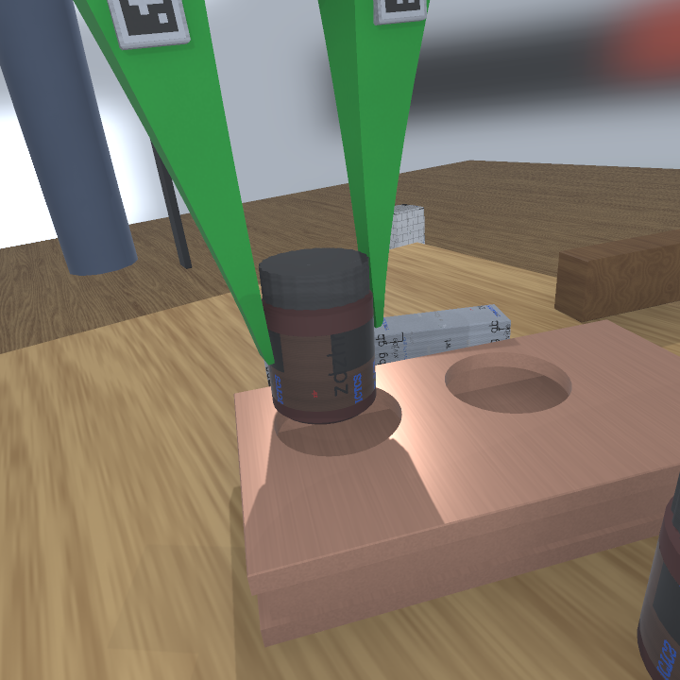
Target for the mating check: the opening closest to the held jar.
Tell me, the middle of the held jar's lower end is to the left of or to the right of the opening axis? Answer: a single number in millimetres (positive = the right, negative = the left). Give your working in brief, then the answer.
Bottom at x=324, y=398, opening at x=337, y=415
Gap along the axis ≈ 2.9 mm
Pushed straight in, it lands at x=325, y=404
Its miss has a component of 10.7 px to the left
Scale that way ≈ 2.48 px/mm
Offset = 10.7 / 2.48 = 4.3 mm
=> -4.3
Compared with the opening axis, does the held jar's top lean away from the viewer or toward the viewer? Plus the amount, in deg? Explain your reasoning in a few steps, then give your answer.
If it were straight, the held jar would be seen about 58° from end-on
It's seen about 60° from end-on
Its top leans 60 - 58 = 2° away from the viewer, so its bottom points toward the viewer
=> Away, 2°
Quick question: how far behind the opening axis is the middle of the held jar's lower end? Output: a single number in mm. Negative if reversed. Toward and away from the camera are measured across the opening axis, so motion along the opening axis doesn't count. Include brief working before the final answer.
Bottom at x=324, y=398, opening at x=337, y=415
Gap along the axis ≈ 2.9 mm
Pushed straight in, it lands at x=325, y=404
Its miss has a component of 12.1 px away from the viewer
Scale that way ≈ 1.36 px/mm
Offset = 12.1 / 1.36 = 8.9 mm
=> 8.9
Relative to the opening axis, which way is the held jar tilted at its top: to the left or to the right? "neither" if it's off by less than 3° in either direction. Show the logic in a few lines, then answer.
Bottom at x=324, y=398
50 mm back along its center line: x=315, y=280
If it were straight, that would be at x=309, y=282
The difference has a component of 5.5 px to the right
At about 2.72 px/mm, that's 5.5 / 2.72 = 2.0 mm
Its top leans asin(2.0 / 50) = 2° that way, so its bottom points to the left
=> neither
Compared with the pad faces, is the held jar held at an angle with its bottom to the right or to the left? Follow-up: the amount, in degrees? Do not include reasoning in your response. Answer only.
Left, 5°
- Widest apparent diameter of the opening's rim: 128 px
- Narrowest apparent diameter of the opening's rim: 72 px
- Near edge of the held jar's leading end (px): x=327, y=424
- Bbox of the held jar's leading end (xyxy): [278, 377, 371, 424]
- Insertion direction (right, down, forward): [0.10, 0.90, 0.42]
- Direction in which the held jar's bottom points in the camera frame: [0.06, 0.92, 0.39]
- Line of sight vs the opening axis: 56°
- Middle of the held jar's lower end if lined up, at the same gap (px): x=337, y=409
